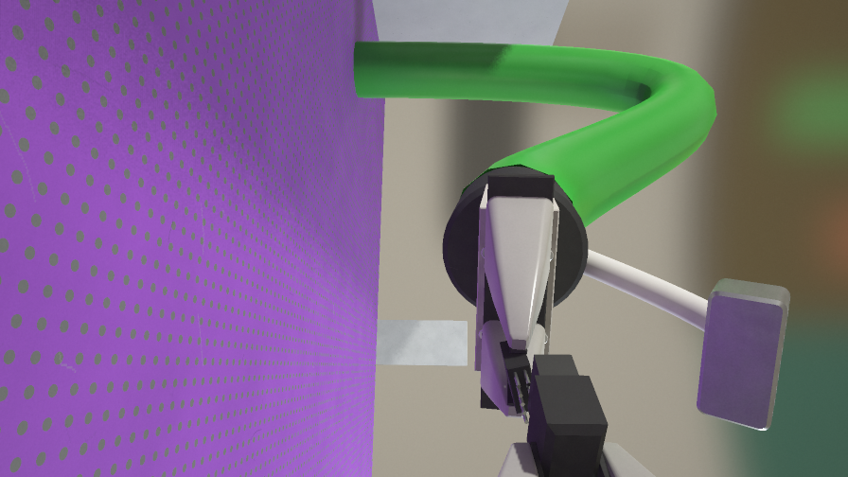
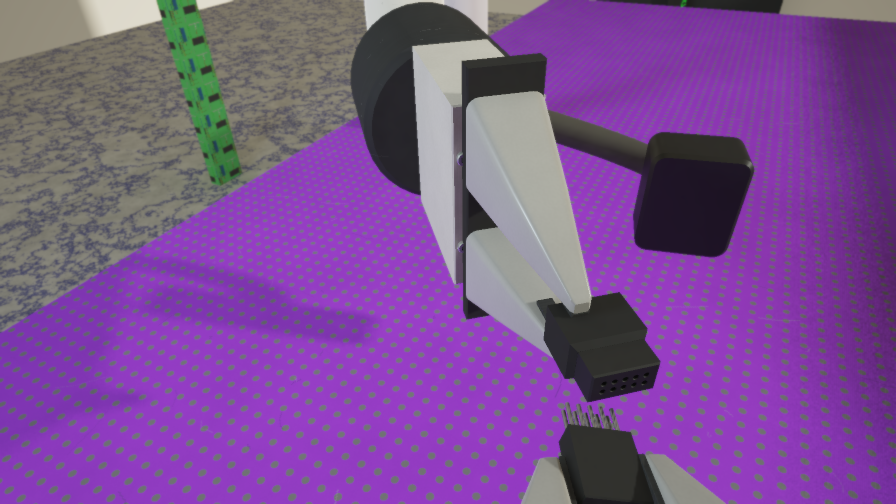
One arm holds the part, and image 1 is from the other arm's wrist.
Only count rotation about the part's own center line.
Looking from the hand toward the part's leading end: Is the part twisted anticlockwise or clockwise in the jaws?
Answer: clockwise
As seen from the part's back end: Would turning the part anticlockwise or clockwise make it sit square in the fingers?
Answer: anticlockwise
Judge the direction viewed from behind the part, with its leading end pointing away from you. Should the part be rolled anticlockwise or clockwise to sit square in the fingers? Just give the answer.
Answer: anticlockwise
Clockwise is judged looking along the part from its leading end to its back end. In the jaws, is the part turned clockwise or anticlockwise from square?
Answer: anticlockwise
